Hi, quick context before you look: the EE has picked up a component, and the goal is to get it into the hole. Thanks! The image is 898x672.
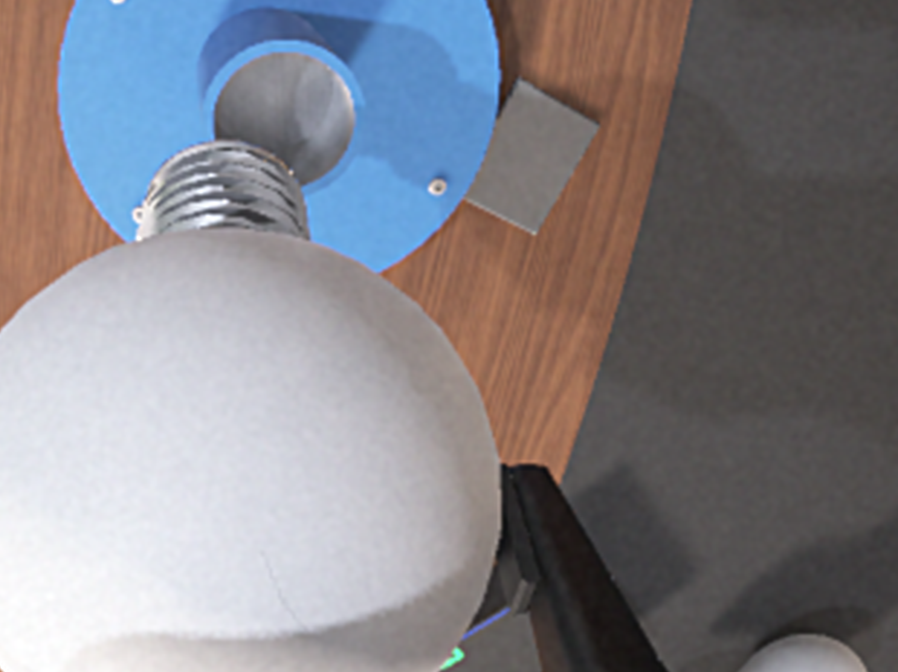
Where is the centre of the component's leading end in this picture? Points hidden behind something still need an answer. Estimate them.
(224, 208)
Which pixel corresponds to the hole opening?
(284, 121)
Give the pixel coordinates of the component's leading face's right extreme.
(297, 192)
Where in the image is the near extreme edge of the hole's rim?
(266, 54)
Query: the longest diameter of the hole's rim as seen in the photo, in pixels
143 px
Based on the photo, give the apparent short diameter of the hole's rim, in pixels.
136 px
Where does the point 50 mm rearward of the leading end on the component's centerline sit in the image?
(222, 435)
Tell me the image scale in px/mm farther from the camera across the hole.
5.1
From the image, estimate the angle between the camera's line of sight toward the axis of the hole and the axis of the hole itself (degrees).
16°
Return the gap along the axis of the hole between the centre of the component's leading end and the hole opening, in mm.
31.8 mm
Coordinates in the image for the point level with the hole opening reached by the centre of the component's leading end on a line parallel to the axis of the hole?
(215, 149)
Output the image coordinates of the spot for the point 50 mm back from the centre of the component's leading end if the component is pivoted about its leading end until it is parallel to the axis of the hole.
(247, 365)
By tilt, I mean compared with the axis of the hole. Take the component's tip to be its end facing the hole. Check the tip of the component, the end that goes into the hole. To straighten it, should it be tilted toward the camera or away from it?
Away from it
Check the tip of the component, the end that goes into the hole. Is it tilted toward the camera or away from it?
Toward the camera
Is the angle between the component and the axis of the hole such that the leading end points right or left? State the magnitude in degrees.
right, 6°
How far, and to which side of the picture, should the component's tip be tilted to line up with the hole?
6° to the left
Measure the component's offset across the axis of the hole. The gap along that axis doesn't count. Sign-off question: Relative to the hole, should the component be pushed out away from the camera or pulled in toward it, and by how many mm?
In toward the camera, 1.7 mm
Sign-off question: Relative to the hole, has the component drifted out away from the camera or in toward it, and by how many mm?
Out away from the camera, 1.7 mm
